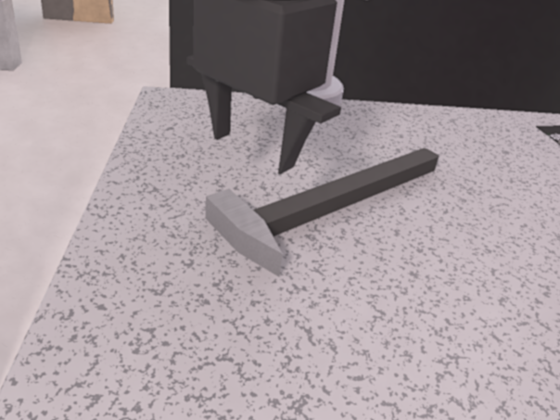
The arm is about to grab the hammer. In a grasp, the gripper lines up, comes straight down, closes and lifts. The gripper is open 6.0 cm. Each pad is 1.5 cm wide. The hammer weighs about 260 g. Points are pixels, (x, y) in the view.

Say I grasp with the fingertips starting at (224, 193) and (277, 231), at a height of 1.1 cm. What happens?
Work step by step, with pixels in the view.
Way in: clear.
The fingers overlap it by 1.0 cm from their tips.
Width at the pads: 4.6 cm
Once gripped, the pads press on it about 5° from head-on.
Weight: about 260 g
Center of mass: (259, 220), 1.0 cm horizontally from the middle of where it's gripped
The pads can hold that.
Answer: It's held firmly, and lifts cleanly.
